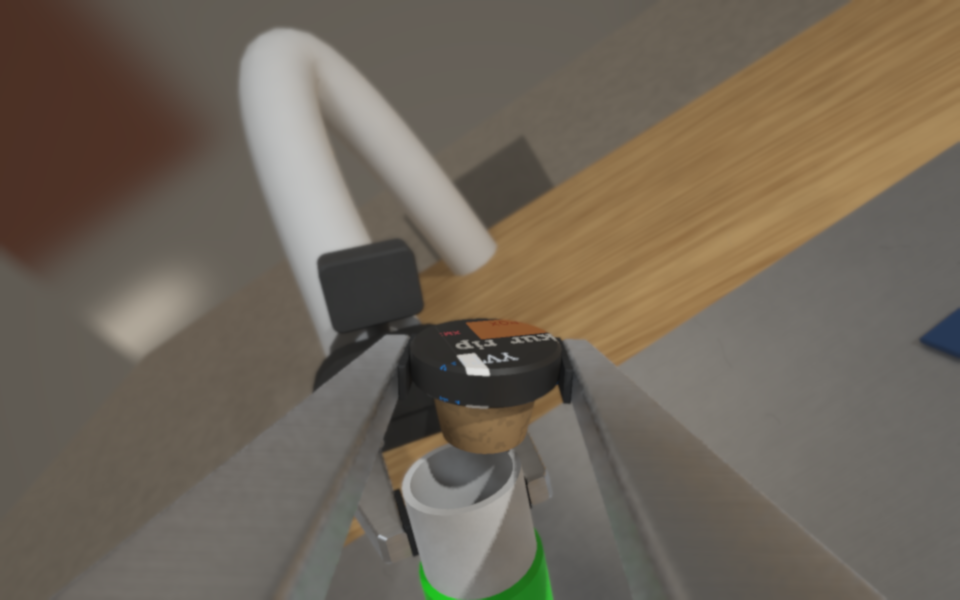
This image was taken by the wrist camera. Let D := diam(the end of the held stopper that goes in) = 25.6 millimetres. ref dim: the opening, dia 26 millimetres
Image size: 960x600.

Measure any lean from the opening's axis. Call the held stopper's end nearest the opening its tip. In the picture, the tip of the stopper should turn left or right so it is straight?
right
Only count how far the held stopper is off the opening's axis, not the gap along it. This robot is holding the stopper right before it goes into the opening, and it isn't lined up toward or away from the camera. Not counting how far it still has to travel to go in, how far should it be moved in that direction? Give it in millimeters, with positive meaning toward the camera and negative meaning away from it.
+3.3 mm
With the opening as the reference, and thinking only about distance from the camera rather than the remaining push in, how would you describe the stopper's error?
Further from the camera than the target
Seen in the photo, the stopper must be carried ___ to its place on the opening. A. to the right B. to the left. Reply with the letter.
B
